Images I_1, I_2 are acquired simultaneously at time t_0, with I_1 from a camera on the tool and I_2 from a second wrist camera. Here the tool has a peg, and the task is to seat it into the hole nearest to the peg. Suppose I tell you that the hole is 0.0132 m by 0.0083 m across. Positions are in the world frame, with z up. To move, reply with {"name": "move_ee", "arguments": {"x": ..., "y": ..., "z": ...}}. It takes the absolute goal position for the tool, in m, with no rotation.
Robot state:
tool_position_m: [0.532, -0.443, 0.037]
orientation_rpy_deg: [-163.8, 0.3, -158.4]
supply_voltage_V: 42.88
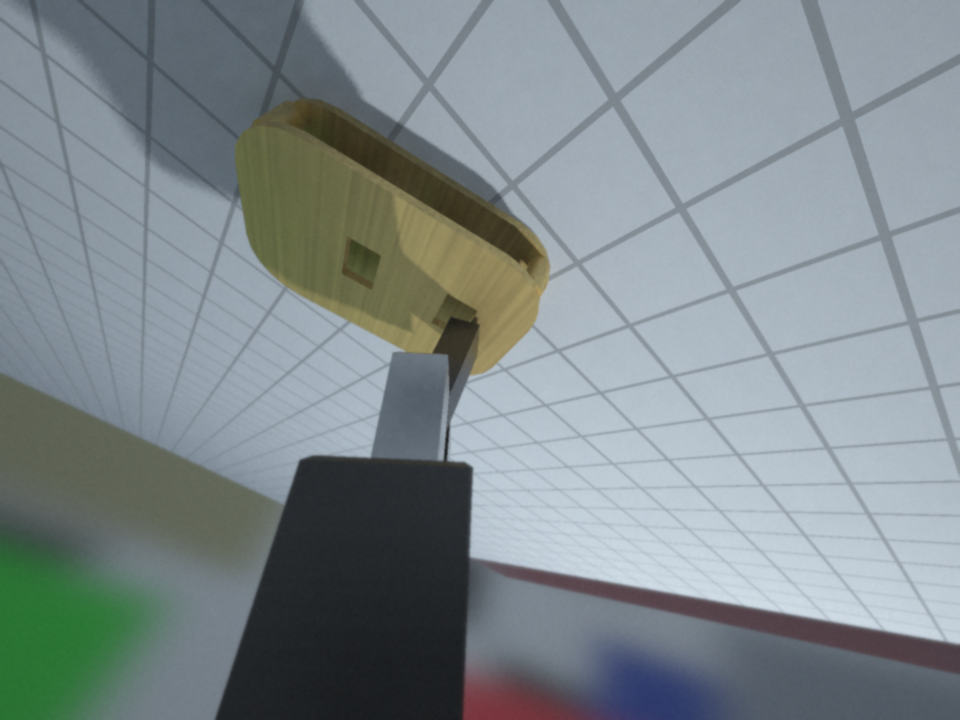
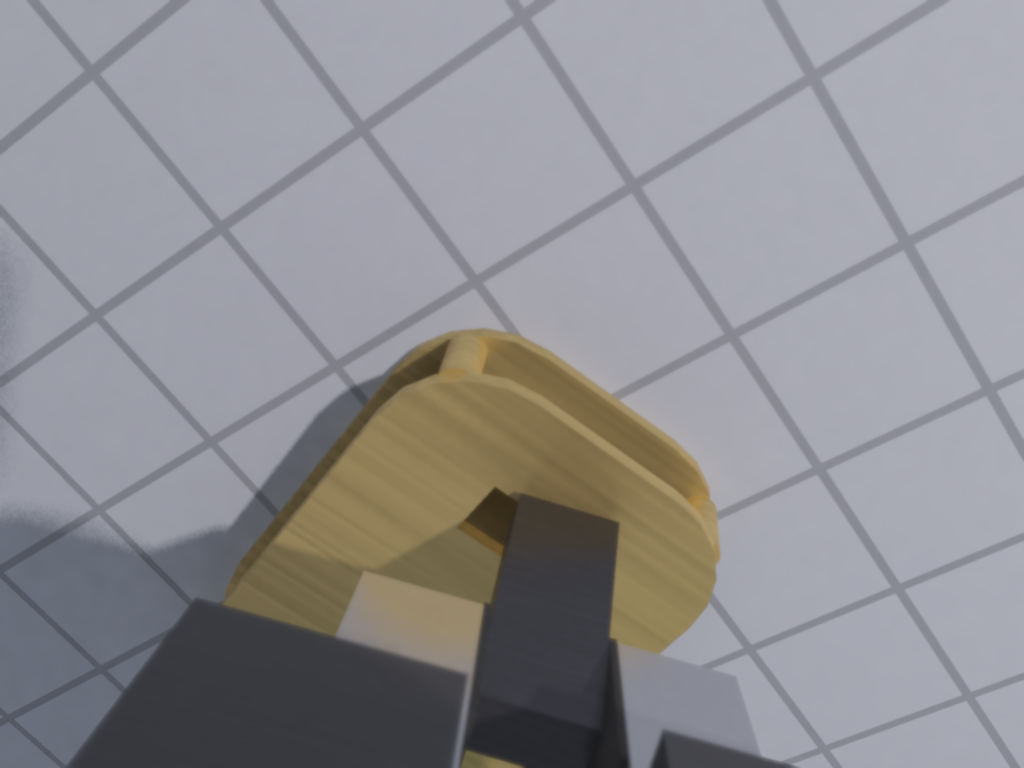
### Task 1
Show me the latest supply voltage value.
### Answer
42.88 V

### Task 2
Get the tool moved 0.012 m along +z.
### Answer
{"name": "move_ee", "arguments": {"x": 0.532, "y": -0.443, "z": 0.049}}
